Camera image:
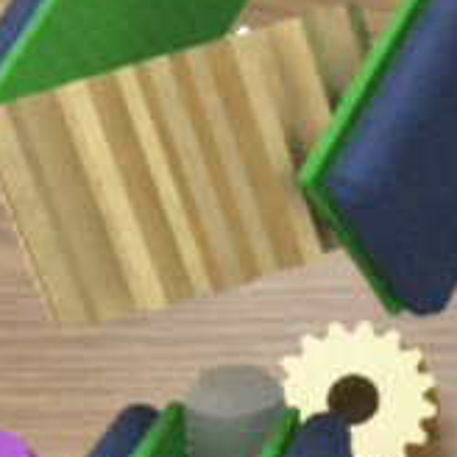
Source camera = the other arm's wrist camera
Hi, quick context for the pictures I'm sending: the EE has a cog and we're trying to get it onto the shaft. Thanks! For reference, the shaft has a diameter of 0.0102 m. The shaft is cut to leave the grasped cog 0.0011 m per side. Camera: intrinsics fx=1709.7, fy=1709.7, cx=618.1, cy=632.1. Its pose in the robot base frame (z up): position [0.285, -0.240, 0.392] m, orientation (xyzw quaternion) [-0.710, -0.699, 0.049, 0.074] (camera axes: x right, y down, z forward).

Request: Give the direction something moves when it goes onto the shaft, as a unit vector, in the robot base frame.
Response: [0.72, -0.01, -0.70]

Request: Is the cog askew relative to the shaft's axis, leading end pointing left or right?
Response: right

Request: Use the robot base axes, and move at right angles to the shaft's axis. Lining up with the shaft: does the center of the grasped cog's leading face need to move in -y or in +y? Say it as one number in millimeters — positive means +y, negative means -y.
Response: -1.7

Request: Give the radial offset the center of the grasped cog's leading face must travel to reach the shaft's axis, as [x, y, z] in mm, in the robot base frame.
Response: [0.7, -1.7, 0.8]

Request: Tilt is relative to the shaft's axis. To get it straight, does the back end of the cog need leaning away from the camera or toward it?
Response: Toward the camera

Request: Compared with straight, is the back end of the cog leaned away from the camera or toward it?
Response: Away from the camera

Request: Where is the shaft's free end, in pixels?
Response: [232, 377]

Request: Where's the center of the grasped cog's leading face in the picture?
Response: [239, 263]

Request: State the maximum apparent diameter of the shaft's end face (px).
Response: 68

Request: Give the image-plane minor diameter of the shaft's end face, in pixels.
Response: 29

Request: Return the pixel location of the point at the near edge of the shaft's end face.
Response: [233, 391]

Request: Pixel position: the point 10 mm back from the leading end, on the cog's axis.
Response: [203, 161]

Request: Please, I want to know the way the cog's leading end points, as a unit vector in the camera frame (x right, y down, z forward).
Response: [0.26, 0.90, 0.36]

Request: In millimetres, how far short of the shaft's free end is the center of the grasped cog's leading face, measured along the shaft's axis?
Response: 11.6 mm

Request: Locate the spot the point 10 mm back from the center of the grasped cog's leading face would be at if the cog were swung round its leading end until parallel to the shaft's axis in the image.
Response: [228, 162]

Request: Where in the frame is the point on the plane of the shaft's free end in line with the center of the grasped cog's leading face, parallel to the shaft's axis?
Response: [250, 372]

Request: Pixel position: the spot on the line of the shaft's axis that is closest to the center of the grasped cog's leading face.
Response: [219, 267]
